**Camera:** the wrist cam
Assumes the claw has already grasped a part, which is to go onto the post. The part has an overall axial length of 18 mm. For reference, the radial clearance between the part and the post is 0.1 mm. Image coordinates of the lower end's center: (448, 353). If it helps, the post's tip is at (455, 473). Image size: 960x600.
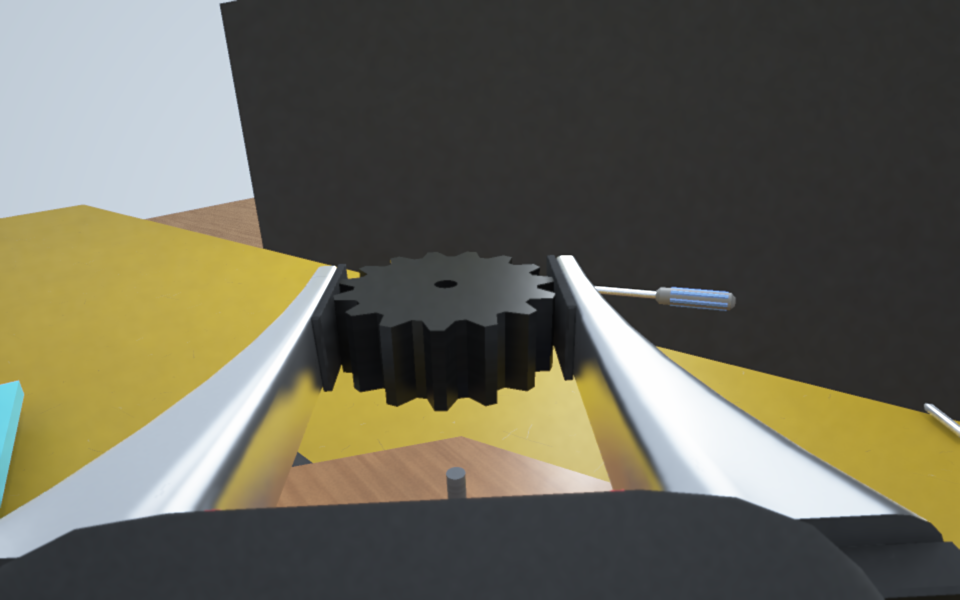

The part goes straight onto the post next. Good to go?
Yes. It's lined up and straight, so push it straight on.
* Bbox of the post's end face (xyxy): [446, 466, 465, 479]
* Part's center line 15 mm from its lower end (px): (446, 294)
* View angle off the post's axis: 52.2°
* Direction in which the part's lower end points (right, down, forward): [0.02, 0.92, 0.38]
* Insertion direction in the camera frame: [0.03, 0.93, 0.37]
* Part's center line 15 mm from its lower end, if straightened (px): (445, 294)
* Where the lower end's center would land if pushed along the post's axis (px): (455, 472)
